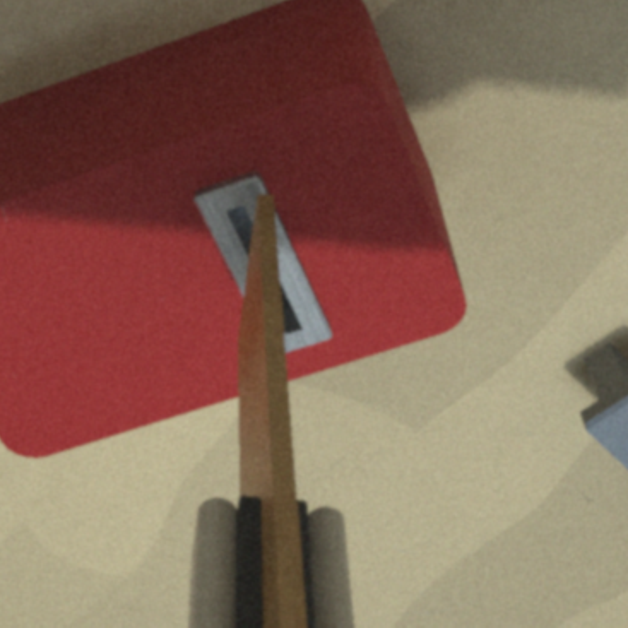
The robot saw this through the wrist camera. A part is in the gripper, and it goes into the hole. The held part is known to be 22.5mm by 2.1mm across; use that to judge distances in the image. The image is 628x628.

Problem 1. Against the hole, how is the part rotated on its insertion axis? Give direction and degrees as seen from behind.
Clockwise 28°

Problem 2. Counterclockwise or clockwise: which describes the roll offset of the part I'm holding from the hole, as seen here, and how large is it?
Clockwise, 28°.

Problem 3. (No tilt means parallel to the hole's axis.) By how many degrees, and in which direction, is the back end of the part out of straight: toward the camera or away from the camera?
5°, toward the camera

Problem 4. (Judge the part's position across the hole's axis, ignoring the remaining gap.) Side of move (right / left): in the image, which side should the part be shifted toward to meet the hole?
Right

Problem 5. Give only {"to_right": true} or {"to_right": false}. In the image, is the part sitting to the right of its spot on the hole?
{"to_right": false}

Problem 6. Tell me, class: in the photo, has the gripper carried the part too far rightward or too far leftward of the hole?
It has carried it too far leftward.

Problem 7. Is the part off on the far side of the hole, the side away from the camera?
No

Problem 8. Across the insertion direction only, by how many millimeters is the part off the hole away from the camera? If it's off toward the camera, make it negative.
-7.0 mm

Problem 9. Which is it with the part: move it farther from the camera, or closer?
Move it farther from the camera, 7.0 mm.
